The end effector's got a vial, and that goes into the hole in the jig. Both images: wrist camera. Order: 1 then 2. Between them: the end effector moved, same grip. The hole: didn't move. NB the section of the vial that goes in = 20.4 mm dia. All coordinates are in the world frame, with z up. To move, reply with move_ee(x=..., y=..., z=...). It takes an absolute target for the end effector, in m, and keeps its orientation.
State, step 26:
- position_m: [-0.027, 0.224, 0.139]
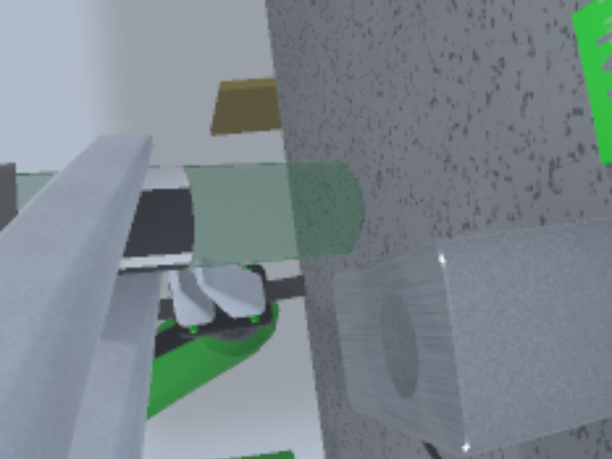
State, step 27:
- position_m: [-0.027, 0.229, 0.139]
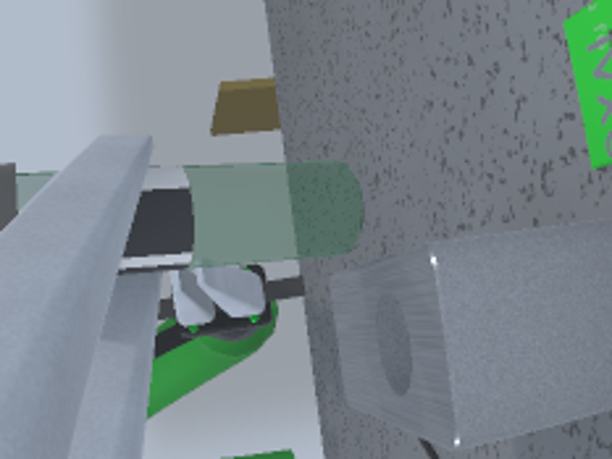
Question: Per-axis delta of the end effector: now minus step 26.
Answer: [0.000, 0.005, 0.000]

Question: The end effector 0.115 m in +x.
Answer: move_ee(x=0.088, y=0.229, z=0.139)
